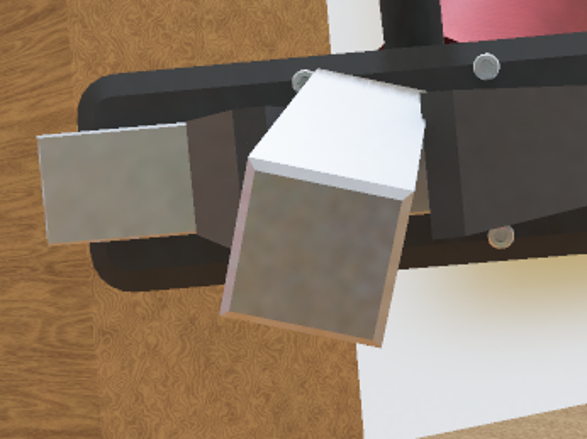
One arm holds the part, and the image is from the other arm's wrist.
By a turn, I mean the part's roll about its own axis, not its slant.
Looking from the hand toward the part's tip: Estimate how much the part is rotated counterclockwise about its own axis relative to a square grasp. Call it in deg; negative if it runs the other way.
17
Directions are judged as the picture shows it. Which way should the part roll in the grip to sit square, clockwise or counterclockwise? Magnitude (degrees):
Counterclockwise, 17 degrees
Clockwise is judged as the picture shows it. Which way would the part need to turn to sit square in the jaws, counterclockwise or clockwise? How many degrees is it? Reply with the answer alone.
Counterclockwise, 17 degrees
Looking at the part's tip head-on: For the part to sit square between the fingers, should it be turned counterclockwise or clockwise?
Counterclockwise
